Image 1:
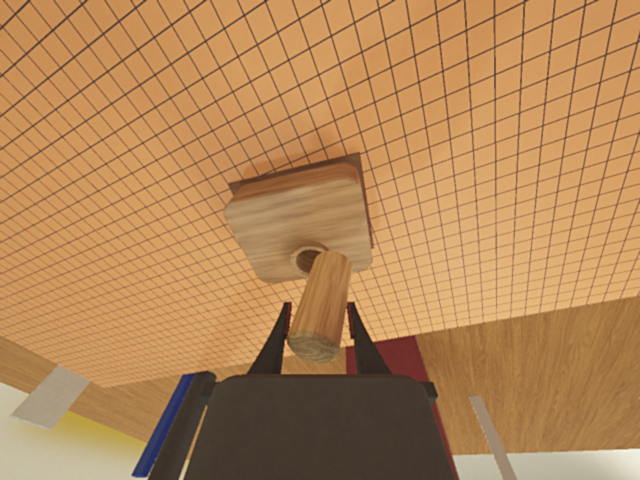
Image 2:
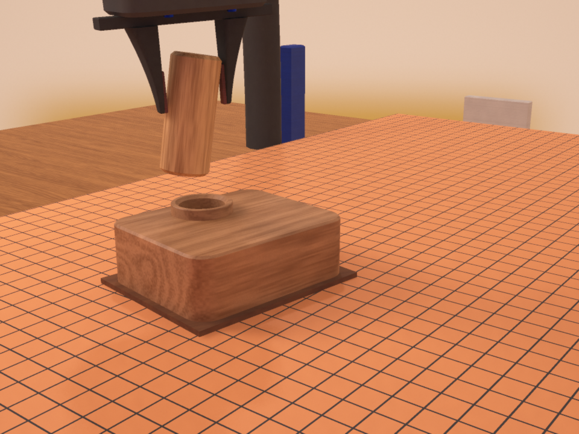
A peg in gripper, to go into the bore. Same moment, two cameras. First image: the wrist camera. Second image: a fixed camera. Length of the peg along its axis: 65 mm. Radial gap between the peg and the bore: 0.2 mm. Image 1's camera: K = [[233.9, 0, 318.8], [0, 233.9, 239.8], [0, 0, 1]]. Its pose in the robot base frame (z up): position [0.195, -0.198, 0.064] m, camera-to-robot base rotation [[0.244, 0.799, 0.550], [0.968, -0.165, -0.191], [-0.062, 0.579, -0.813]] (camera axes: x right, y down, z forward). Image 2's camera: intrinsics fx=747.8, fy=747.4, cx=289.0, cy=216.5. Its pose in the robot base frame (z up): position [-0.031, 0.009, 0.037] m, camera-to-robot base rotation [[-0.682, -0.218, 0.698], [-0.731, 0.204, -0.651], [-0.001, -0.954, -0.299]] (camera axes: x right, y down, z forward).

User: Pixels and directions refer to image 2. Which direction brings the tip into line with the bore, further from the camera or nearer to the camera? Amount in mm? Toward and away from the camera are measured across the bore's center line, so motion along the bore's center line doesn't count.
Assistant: 27 mm further
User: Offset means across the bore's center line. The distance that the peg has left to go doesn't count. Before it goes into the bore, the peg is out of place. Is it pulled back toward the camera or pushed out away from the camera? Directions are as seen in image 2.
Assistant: Pulled back
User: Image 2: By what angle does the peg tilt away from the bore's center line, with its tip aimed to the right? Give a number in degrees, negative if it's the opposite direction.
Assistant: -8
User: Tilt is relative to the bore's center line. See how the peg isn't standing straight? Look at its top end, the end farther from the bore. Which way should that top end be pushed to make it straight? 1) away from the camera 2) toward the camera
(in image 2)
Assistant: 2
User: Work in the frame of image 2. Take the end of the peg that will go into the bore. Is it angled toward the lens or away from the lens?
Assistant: Toward the lens
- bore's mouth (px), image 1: (311, 263)
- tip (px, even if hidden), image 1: (333, 264)
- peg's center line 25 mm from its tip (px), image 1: (326, 290)
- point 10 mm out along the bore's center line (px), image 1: (310, 271)
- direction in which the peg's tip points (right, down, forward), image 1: [0.22, -0.57, 0.79]
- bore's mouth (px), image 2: (201, 201)
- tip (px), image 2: (184, 172)
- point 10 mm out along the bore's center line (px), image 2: (201, 185)
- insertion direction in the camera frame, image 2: [0.00, 0.95, 0.30]
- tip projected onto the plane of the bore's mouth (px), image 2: (185, 215)
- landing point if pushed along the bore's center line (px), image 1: (333, 244)
